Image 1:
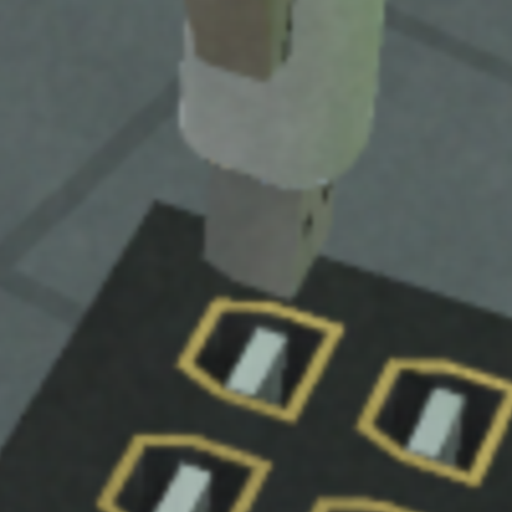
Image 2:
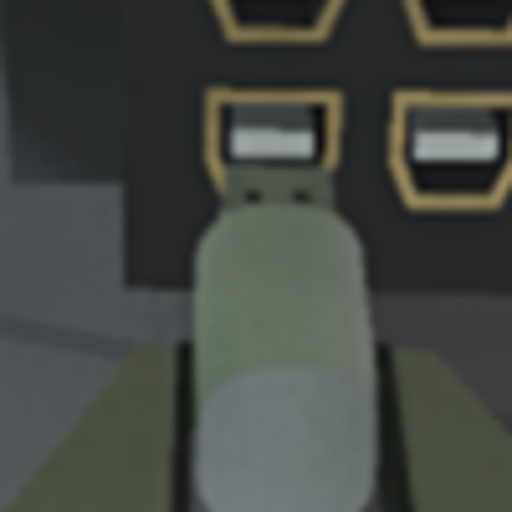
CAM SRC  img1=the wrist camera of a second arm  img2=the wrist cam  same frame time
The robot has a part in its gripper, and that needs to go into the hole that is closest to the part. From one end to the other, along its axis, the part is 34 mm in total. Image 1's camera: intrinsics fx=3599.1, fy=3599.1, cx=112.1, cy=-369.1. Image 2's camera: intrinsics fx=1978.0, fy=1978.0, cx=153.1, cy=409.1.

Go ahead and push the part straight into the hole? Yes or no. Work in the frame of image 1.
Yes. It's lined up and straight, so slide it straight in.
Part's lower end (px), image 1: [264, 251]
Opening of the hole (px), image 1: [257, 353]
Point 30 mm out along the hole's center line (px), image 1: [283, 48]
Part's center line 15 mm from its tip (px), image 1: [277, 96]
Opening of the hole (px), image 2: [272, 148]
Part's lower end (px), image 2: [274, 207]
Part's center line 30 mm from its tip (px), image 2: [284, 419]
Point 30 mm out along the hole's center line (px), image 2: [281, 335]
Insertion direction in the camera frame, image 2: [0.03, -0.53, 0.85]
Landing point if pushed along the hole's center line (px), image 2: [271, 150]
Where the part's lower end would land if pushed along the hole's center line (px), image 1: [255, 352]
